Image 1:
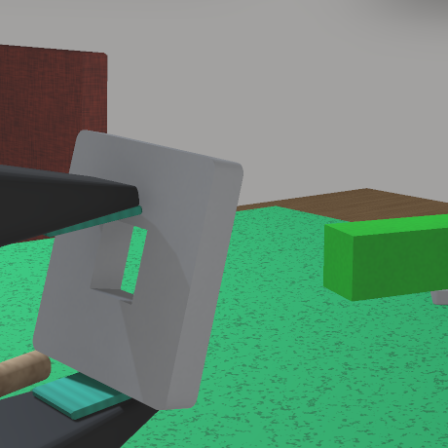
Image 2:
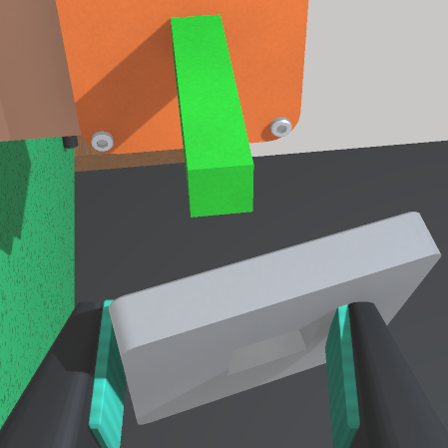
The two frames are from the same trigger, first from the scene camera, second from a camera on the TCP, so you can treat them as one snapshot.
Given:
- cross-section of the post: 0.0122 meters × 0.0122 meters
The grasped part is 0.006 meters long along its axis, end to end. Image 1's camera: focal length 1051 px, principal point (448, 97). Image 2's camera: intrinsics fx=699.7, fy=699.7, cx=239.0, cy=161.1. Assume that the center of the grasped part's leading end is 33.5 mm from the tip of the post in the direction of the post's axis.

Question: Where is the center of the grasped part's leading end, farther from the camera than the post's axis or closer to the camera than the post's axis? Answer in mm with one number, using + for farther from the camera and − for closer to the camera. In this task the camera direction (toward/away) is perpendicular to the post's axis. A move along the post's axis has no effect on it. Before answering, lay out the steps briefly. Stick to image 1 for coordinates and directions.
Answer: Image 1: leading end at (148, 261), post at (337, 262)
Image 2: leading end at (257, 308), post at (221, 191)
Let g be the gap along the axis, d the offset away from image 1's camera, and s the offset downward in image 1
s ≈ -3.5 mm
In image 1 it looks 33.2 mm out along the axis: 0.9 g + 0.44 d = 33.2
In image 2 it looks 17.7 mm out along the axis: 0.69 g - 0.72 d + 0.11 s = 17.7
Solving: g = 33.5 mm, d = 7.0 mm
So: 7.0

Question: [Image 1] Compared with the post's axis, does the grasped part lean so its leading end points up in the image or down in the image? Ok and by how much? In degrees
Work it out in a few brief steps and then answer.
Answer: Leading end at (148, 261)
10 mm back along its center line: (99, 258)
If it were straight, that would be at (90, 267)
The difference has a component of 7.5 px up in the image
At about 5.9 px/mm, that's 7.5 / 5.9 = 1.3 mm
Its rear end leans asin(1.3 / 10) = 7° that way, so its leading end points down in the image
So: down, 7°

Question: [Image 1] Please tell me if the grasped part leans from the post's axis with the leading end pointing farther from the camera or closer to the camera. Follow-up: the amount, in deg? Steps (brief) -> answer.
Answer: If it were straight, the grasped part would be seen about 74° from end-on
It's seen about 54° from end-on
Its rear end leans 74 - 54 = 20° closer to the camera, so its leading end points farther from the camera
So: farther, 20°

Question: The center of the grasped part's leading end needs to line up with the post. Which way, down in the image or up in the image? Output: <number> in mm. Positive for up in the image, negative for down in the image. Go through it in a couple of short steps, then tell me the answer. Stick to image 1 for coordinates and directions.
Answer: Leading end at (148, 261), post at (337, 262)
Gap along the axis ≈ 33.5 mm
Pushed straight on, it lands at (320, 245)
Its miss has a component of 18.3 px up in the image
Scale that way ≈ 5.28 px/mm
Offset = 18.3 / 5.28 = 3.5 mm
So: -3.5
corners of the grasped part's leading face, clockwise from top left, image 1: (107, 133), (246, 164), (195, 411), (61, 347)
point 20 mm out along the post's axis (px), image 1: (236, 272)
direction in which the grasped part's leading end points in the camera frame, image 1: [0.61, 0.17, 0.77]
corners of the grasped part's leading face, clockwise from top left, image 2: (106, 299), (422, 207), (354, 314), (128, 388)
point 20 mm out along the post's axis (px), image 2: (234, 272)
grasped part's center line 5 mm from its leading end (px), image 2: (269, 341)
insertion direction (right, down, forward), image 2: [-0.13, -0.65, 0.75]
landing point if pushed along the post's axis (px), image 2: (229, 160)

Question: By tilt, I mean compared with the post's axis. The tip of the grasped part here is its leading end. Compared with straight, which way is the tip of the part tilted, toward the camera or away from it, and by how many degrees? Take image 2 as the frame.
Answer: Toward the camera, 20°

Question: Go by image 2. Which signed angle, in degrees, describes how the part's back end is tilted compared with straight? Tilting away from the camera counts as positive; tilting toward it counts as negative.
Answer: +20°

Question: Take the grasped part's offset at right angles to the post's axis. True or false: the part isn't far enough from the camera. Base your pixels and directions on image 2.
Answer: True

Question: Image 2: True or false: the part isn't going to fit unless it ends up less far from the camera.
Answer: False
